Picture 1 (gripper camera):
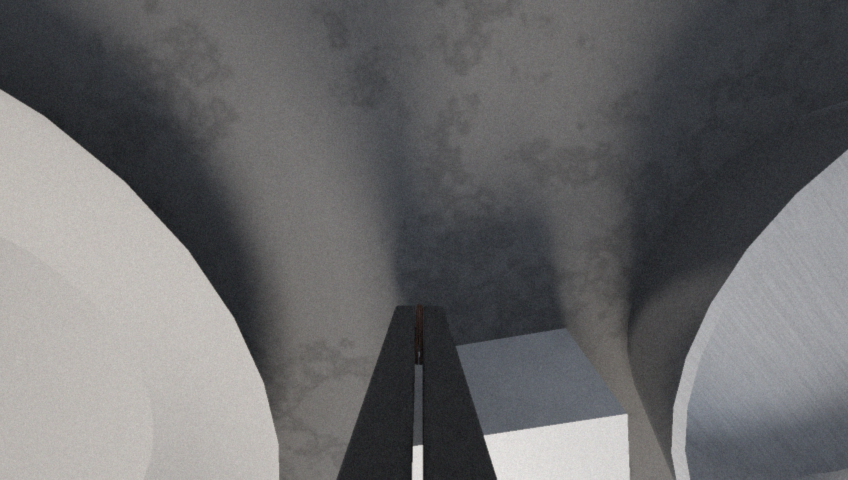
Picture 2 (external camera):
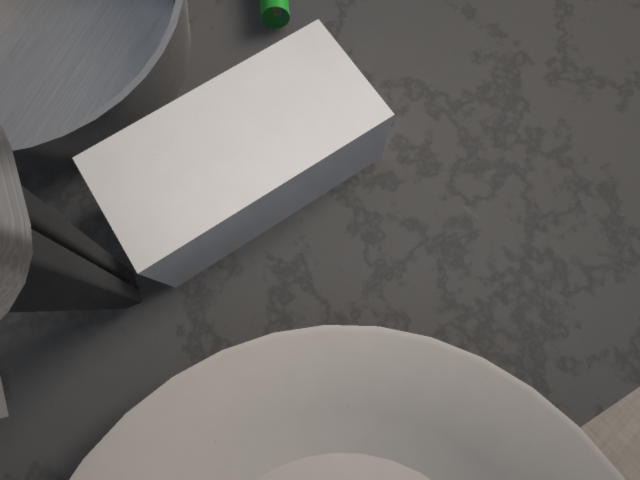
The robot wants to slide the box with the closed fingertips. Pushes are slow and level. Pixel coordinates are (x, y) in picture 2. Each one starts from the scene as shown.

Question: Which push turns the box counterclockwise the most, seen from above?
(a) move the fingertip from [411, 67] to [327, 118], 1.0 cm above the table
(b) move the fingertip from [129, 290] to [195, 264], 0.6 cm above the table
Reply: (b)
